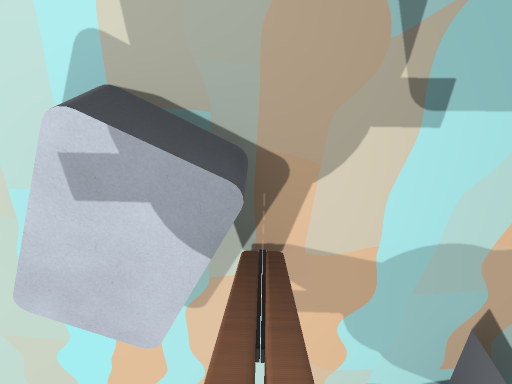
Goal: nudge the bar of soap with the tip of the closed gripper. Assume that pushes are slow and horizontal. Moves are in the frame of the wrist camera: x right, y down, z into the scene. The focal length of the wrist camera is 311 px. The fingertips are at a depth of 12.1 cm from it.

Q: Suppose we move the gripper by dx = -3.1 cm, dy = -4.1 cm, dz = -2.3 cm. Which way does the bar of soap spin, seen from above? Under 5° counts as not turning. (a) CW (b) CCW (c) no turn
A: b
